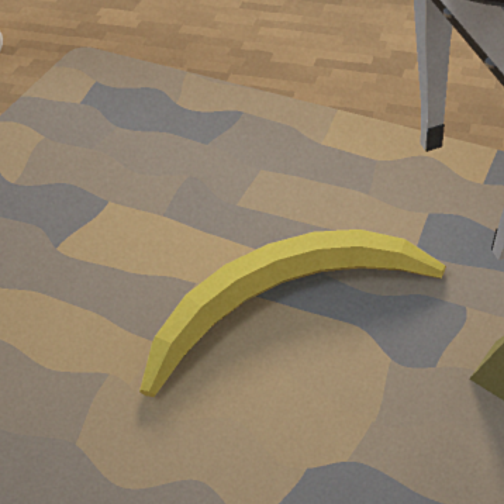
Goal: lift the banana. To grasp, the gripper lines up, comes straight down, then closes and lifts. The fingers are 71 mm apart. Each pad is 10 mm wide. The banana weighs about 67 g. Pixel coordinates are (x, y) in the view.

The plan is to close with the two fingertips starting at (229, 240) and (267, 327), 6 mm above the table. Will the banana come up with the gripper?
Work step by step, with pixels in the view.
Way in: clear.
The fingers overlap it by 18 mm from their tips.
Width at the pads: 27 mm
Once gripped, the pads press on it head-on.
Weight: about 67 g
Center of mass: (281, 278), 20 mm horizontally from the middle of where it's gripped
The pads can hold that.
Answer: Yes.
